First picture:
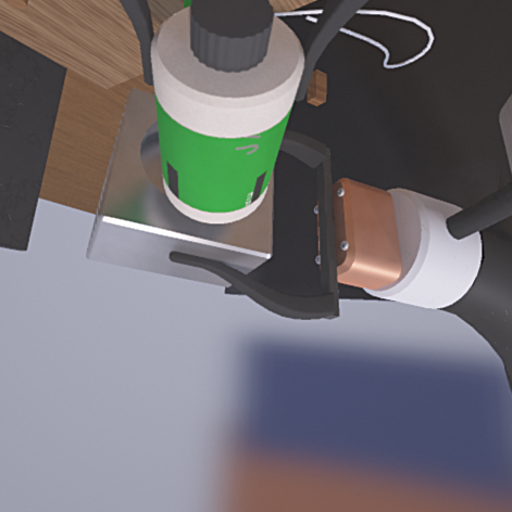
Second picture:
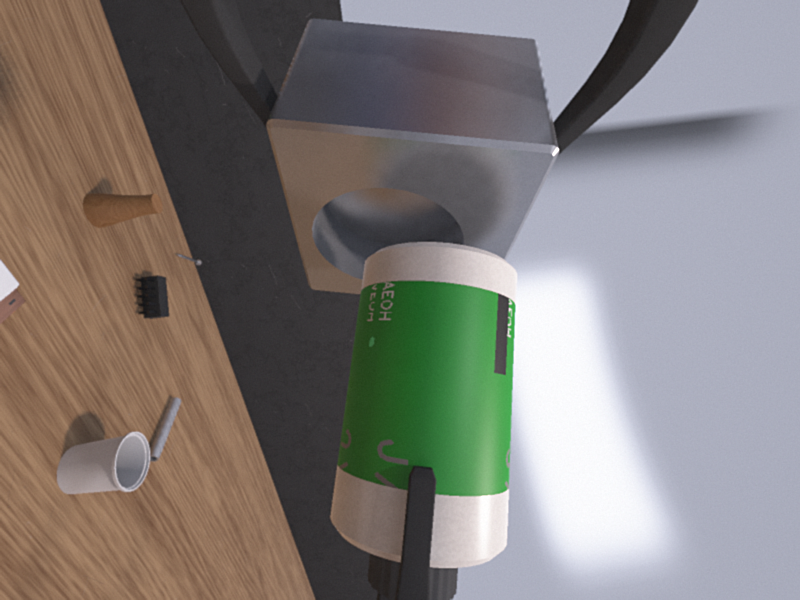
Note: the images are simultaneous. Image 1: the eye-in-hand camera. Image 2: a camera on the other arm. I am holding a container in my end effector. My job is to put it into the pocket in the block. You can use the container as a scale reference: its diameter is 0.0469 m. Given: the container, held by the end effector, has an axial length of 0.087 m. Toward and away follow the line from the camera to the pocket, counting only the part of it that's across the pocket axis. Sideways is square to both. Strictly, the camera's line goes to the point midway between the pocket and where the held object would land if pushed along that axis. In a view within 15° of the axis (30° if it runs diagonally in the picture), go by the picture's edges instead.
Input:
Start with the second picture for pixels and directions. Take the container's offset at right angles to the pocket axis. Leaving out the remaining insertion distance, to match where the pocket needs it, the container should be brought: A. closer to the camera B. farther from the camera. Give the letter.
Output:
B

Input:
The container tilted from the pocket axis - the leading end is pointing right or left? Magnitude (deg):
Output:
1.4° right

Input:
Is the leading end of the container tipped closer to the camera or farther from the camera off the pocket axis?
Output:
closer

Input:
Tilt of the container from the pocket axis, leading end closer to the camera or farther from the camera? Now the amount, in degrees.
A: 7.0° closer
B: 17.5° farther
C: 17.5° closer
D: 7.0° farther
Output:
C
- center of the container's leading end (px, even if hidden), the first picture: x=215, y=179
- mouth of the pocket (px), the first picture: x=193, y=158
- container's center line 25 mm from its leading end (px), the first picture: x=218, y=145
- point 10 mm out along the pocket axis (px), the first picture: x=200, y=147
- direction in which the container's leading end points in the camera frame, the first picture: [-0.07, 0.51, 0.86]
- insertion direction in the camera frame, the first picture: [-0.37, 0.44, 0.82]
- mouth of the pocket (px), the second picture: x=387, y=244
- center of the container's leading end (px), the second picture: x=439, y=267
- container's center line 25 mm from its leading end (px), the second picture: x=432, y=346
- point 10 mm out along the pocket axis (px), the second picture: x=384, y=267
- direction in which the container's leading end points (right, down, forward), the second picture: [0.11, -0.97, 0.23]
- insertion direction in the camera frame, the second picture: [0.09, -0.85, 0.52]
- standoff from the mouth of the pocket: 13.5 mm
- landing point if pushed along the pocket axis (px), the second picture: x=440, y=234
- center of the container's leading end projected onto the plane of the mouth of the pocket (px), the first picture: x=205, y=192

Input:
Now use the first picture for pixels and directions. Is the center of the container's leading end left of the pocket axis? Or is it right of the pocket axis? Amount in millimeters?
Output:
14.0 mm right

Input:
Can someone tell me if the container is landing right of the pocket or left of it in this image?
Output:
It's landing right of it.
